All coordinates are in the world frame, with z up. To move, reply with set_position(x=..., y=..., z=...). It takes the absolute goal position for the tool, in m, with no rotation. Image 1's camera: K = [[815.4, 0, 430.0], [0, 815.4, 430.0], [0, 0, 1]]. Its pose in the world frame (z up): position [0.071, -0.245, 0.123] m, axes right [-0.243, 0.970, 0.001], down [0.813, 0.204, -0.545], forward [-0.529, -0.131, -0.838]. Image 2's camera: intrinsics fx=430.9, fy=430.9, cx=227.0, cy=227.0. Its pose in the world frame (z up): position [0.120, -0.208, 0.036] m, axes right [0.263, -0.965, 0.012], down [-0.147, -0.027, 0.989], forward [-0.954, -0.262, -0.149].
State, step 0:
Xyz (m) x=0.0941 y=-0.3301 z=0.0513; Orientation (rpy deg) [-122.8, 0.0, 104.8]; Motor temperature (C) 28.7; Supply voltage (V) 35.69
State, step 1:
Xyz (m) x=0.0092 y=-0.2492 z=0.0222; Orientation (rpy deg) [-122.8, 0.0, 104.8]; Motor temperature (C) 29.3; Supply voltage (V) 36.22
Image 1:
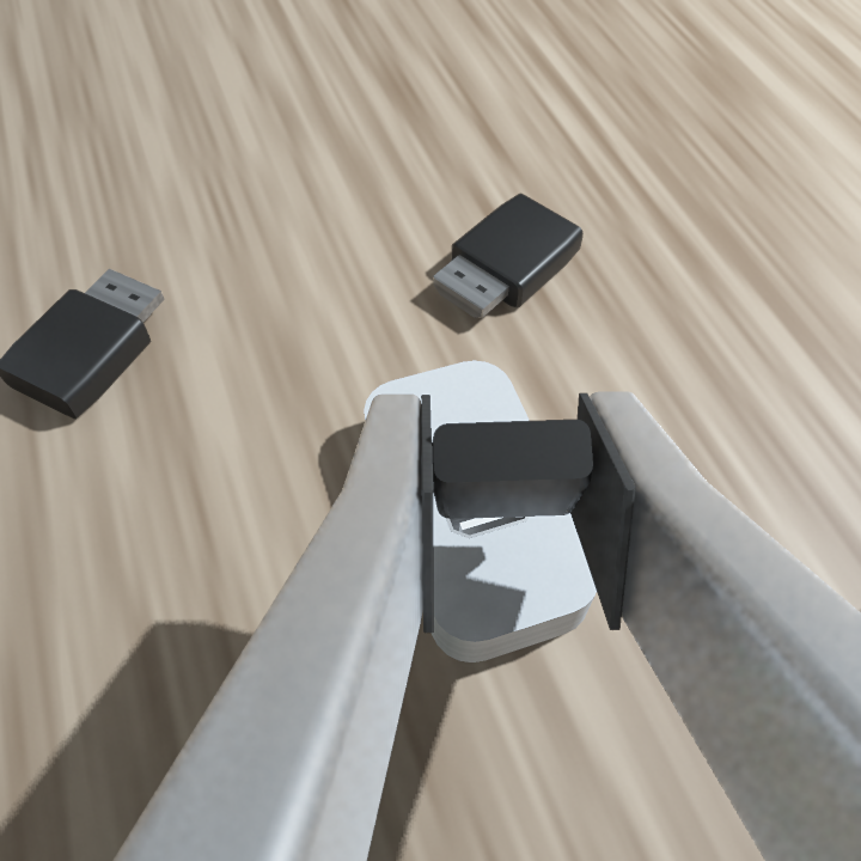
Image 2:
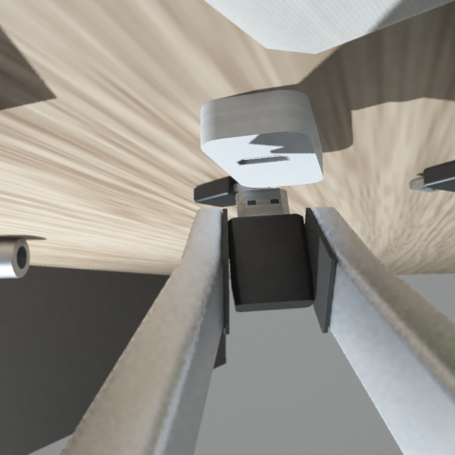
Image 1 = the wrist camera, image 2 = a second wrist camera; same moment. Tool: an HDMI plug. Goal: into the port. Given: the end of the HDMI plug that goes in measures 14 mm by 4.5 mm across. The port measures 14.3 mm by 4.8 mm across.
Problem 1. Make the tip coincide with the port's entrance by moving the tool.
set_position(x=0.0062, y=-0.2508, z=0.0119)
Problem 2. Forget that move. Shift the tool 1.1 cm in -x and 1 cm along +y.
set_position(x=-0.0018, y=-0.2392, z=0.0222)
